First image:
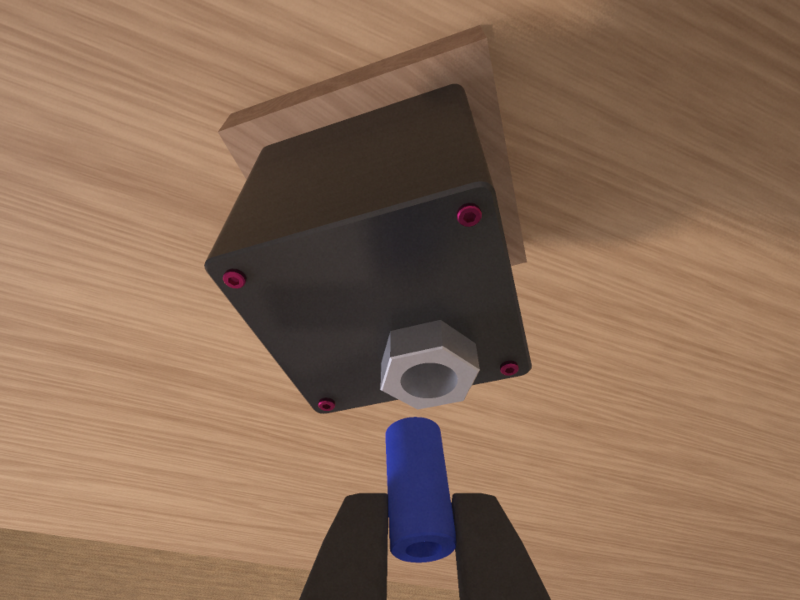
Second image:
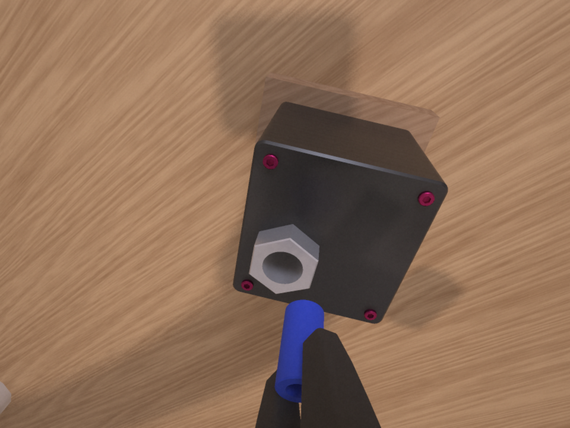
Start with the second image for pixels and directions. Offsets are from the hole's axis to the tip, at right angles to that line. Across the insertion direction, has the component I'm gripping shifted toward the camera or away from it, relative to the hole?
It has shifted toward the camera.
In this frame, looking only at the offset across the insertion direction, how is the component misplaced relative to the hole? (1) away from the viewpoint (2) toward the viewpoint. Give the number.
2
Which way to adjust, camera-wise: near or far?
Far.
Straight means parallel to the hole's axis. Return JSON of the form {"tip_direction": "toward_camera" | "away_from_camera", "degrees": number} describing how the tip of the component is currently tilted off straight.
{"tip_direction": "toward_camera", "degrees": 4}
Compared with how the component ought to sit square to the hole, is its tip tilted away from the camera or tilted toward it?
Toward it
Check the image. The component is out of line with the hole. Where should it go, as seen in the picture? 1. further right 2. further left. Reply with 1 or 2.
2
